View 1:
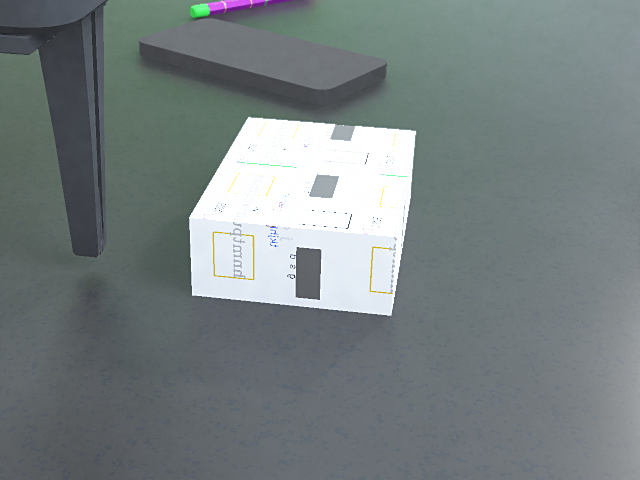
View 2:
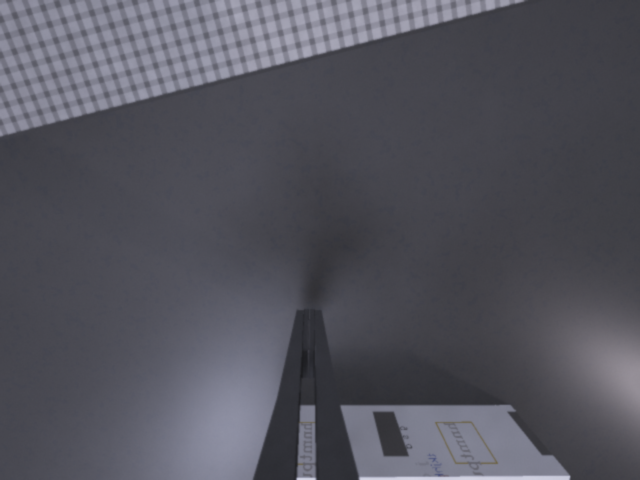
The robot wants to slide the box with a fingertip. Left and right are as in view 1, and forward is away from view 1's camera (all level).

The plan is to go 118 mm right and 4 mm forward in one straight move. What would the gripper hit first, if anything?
The box
